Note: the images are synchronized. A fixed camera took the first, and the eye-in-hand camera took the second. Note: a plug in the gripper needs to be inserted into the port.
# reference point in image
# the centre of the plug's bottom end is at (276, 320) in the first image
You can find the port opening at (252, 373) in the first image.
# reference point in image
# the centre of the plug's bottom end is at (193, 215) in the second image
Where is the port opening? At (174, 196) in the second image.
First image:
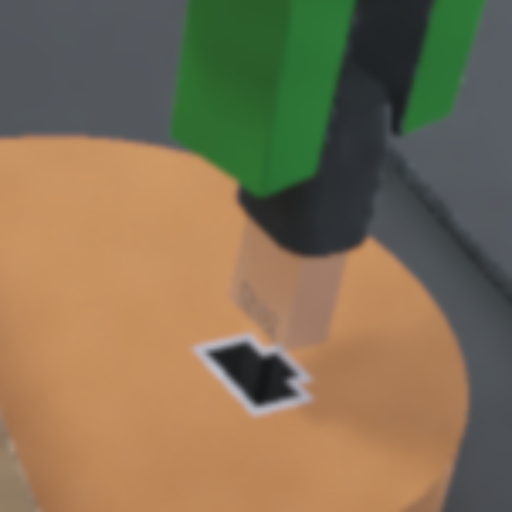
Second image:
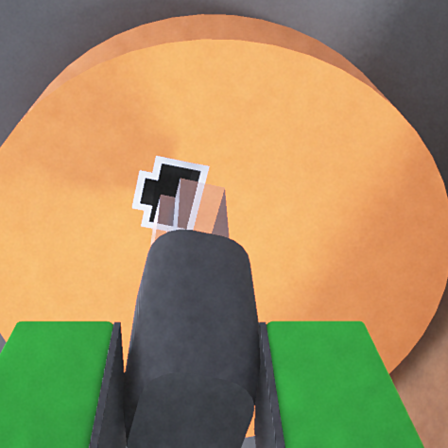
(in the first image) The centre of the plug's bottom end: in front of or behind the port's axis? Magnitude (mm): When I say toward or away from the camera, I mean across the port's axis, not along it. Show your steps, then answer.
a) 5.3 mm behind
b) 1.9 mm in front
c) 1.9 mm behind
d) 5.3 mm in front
The first image: tip at (276, 320), port at (252, 373)
The second image: tip at (193, 215), port at (174, 196)
Let g be the gap along the axis, d the offset away from the first image's camera, and s the offset to the right in the first image
s ≈ 1.4 mm
In the first image it looks 6.9 mm out along the axis: 0.8 g + 0.6 d = 6.9
In the second image it looks 3.1 mm across the axis (right is positive): -0.76 d - 0.64 s = 3.1
Solving: g = 12.6 mm, d = -5.3 mm
Answer: d
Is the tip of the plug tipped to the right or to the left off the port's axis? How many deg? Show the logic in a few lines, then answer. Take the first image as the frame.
Tip at (276, 320)
20 mm back along its center line: (308, 185)
If it were straight, that would be at (308, 185)
The difference has a component of 0.2 px to the left
At about 8.66 px/mm, that's 0.2 / 8.66 = 0.0 mm
Its tail end leans asin(0.0 / 20) = 0° that way
Answer: 0°
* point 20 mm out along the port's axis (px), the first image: (281, 244)
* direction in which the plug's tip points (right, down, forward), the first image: [-0.10, 0.86, 0.50]
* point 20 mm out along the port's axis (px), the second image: (168, 271)
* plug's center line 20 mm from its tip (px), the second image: (191, 311)
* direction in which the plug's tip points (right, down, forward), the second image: [0.00, -0.36, 0.93]
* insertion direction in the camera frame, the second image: [0.00, -0.36, 0.93]
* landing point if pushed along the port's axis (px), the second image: (194, 175)
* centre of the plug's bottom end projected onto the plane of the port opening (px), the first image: (257, 401)
